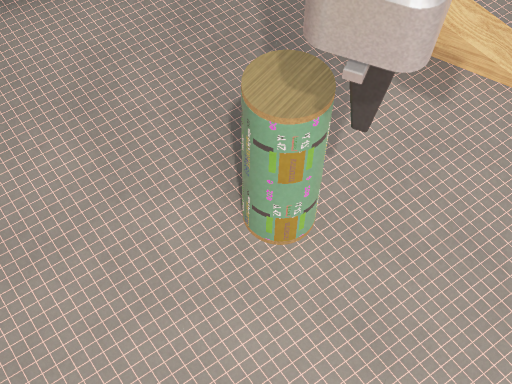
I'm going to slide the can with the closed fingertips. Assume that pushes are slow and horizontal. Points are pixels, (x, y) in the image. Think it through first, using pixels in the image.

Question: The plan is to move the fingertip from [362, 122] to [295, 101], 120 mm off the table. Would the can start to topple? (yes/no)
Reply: Center of mass: [283, 156]
The push is 120 mm up, and the edge of the base is 26 mm past the center of mass.
Tipping takes table friction over about 0.2, and most tables have more.
Answer: yes
